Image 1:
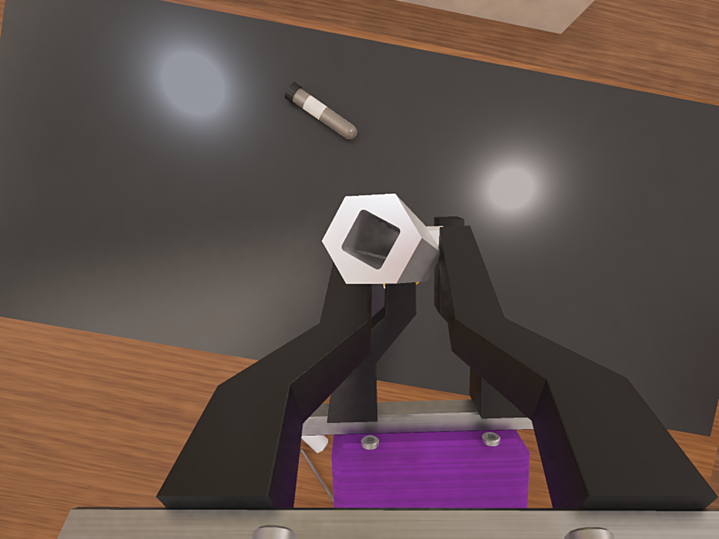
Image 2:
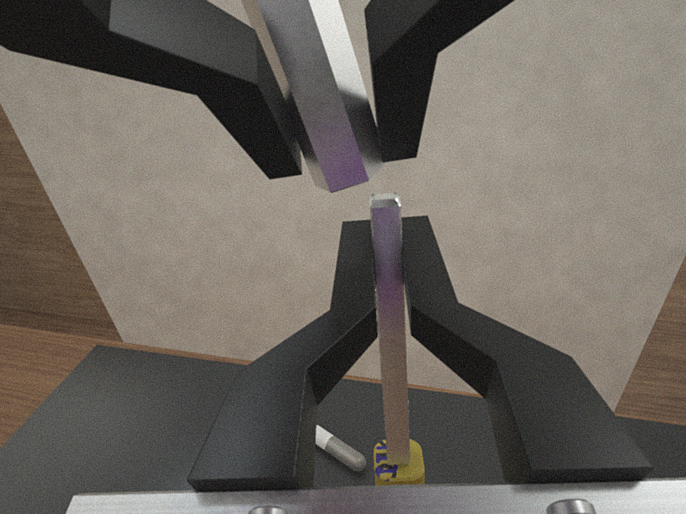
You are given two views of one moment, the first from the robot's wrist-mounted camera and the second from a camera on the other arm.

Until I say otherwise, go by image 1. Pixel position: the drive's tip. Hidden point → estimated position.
[432, 238]
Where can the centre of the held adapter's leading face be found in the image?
[410, 254]
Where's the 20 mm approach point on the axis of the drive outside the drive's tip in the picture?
[447, 221]
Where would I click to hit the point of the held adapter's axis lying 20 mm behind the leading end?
[396, 248]
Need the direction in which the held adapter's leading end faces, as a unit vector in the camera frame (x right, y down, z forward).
[0.25, 0.02, 0.97]
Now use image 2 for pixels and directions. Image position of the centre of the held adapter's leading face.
[351, 175]
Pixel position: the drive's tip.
[384, 196]
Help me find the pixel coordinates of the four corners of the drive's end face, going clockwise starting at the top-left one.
[371, 193], [396, 191], [398, 199], [372, 201]
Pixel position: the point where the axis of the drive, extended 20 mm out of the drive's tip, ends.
[379, 93]
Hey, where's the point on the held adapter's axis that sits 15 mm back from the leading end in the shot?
[323, 98]
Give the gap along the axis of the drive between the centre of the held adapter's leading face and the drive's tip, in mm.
6.1 mm
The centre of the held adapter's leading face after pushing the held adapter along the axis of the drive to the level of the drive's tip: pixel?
[353, 206]
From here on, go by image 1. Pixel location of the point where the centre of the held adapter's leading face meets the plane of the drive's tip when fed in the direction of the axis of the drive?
[408, 257]
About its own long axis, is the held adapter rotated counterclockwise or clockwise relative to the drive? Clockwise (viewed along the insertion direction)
clockwise
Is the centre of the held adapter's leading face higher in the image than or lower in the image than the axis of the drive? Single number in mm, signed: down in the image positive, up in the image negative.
4.9
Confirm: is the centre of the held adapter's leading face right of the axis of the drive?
no
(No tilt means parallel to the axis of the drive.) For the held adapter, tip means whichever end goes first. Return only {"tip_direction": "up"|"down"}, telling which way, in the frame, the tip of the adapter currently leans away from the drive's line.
{"tip_direction": "up"}
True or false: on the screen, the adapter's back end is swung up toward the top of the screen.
False
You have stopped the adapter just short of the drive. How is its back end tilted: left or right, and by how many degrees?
Left, 14°
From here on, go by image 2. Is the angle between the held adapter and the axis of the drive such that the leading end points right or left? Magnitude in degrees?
right, 14°
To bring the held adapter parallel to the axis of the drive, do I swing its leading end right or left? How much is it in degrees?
left, 14°
